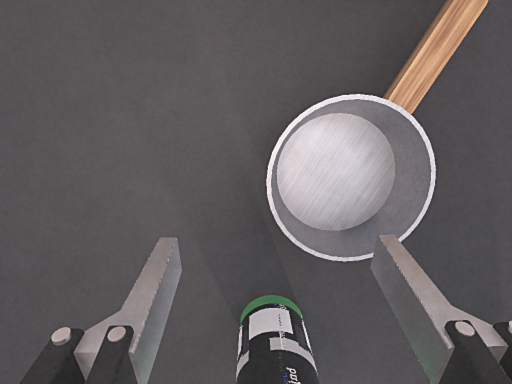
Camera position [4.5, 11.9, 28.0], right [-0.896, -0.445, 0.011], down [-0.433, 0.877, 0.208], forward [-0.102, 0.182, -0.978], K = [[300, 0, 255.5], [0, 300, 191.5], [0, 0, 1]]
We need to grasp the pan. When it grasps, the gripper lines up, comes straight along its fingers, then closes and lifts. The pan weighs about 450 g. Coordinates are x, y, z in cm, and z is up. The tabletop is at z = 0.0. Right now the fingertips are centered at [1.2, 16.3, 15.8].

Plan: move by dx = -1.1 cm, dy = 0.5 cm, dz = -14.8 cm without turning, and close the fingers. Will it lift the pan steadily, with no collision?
No.

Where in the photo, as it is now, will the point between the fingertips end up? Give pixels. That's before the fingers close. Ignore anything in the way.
[272, 197]

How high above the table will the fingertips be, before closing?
0.9 cm
